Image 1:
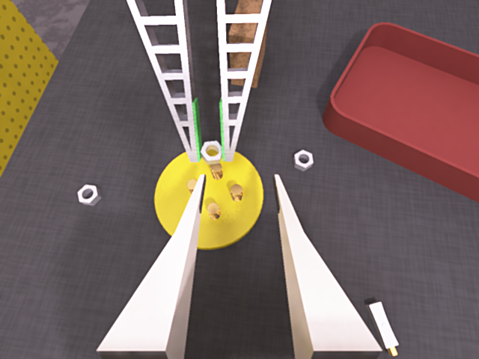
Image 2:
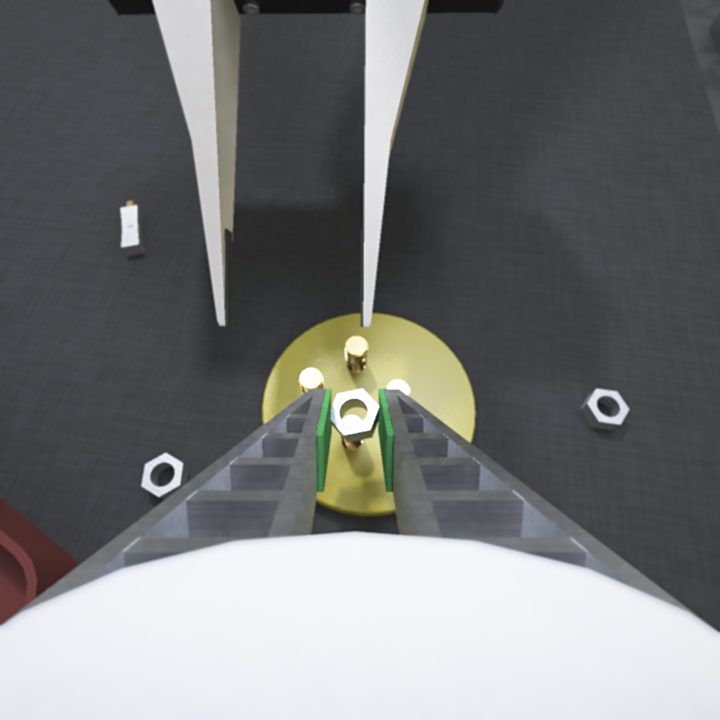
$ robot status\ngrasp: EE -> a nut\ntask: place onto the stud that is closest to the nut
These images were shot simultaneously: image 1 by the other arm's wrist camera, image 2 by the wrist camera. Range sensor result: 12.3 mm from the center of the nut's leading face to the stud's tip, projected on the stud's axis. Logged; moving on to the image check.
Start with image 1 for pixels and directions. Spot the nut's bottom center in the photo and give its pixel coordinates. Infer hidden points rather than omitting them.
[211, 155]
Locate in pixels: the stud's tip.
[215, 166]
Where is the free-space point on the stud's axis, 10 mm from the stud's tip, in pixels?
[214, 159]
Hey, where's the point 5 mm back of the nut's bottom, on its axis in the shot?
[212, 151]
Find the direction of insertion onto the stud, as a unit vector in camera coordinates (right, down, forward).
[0.01, 0.39, 0.92]
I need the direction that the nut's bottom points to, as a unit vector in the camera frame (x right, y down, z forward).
[-0.12, 0.33, 0.93]
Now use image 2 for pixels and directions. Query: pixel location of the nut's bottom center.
[356, 420]
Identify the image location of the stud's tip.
[351, 426]
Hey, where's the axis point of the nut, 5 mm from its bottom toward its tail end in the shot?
[354, 413]
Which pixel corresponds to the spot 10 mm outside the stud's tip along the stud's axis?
[351, 415]
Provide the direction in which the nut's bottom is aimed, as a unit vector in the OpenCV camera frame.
[0.13, 0.50, 0.86]
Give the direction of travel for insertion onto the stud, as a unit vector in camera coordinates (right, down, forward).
[0.00, 0.45, 0.89]
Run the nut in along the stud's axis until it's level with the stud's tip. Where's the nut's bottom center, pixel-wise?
[356, 433]
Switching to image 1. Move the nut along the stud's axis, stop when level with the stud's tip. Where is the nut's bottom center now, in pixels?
[213, 163]
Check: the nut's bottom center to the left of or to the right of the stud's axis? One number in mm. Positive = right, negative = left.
-1.0
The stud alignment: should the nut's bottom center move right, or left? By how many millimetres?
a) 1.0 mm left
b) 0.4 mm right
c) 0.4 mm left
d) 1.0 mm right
d
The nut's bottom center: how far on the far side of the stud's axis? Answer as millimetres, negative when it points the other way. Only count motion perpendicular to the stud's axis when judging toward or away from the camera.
2.7
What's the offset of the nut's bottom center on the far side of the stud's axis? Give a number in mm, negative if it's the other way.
2.7
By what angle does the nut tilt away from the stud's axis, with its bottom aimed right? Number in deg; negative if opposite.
-7
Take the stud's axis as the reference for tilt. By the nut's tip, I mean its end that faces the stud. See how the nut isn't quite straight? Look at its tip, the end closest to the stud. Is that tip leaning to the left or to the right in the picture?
Left
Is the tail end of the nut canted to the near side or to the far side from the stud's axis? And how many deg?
5 degrees to the near side
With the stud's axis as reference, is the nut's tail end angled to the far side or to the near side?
Near side
